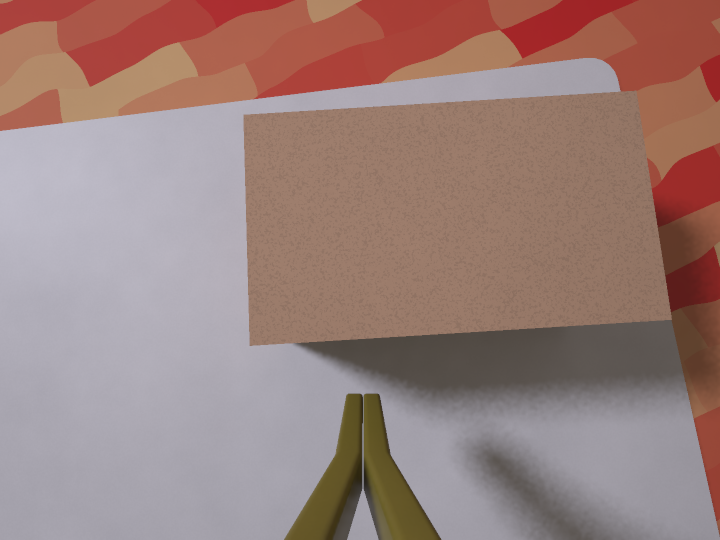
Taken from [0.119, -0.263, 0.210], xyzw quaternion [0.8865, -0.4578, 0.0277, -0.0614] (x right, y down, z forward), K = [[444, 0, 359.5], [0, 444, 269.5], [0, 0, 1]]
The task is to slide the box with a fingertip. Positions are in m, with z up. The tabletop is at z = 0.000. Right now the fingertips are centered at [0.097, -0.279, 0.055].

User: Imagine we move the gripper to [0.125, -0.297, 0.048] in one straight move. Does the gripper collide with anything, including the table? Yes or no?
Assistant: No

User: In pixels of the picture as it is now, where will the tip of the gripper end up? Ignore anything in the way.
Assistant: [451, 374]

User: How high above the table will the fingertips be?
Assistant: 0.048 m
